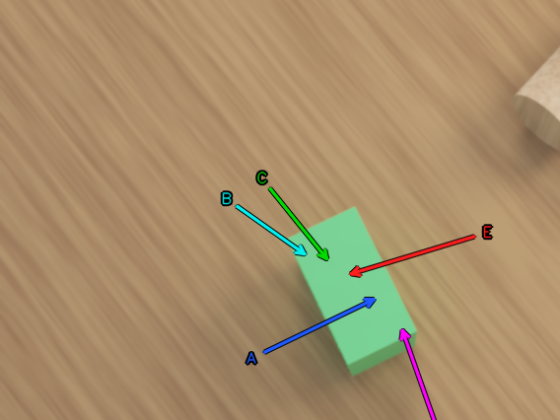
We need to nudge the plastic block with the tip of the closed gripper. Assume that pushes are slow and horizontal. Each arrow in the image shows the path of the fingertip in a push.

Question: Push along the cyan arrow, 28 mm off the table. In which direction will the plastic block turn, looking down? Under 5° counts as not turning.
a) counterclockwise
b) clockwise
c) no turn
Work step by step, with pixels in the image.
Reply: The push goes from (237, 206) to (304, 253).
In the image, it goes mostly right.
The center of mass is at (353, 294). Projected to the push's height, it's at (352, 290).
The push's line passes through the center of mass.
Pushing right, through the center of mass, slides it with almost no turn.
Answer: c
